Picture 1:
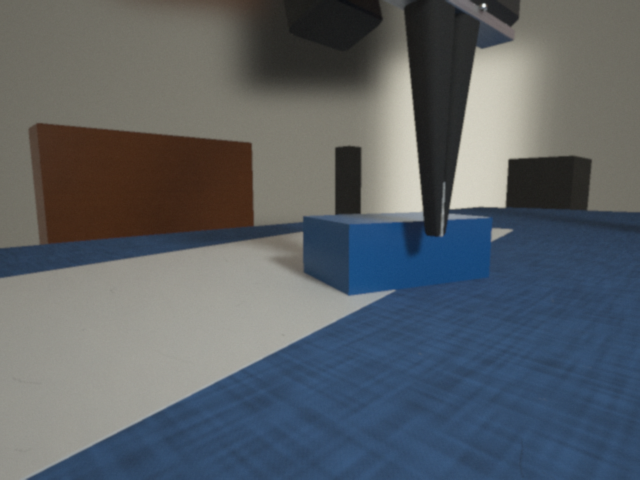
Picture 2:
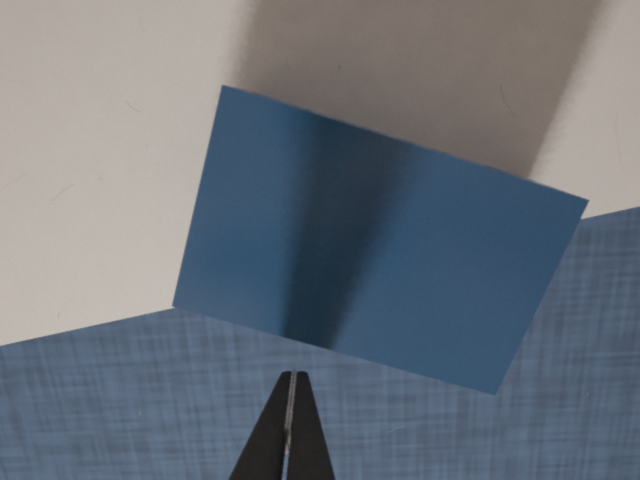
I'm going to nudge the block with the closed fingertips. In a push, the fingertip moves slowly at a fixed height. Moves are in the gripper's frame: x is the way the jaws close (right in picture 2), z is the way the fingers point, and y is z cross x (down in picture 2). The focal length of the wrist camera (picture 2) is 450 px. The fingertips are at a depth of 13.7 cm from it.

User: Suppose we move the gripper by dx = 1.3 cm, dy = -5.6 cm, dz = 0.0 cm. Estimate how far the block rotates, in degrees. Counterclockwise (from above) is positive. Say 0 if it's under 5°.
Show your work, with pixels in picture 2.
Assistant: The push goes from (295, 379) to (337, 198).
In picture 2, it goes mostly up.
The center of mass is at (366, 236). Projected to the push's height, it's at (369, 248).
The push's line passes left of the center of mass.
Pushing up, left of the center of mass, turns it clockwise.
Answer: -28

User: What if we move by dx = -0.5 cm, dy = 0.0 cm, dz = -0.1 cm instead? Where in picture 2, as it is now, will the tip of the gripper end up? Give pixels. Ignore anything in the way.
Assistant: (278, 382)

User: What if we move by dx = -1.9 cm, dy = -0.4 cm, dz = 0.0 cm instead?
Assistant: (233, 369)
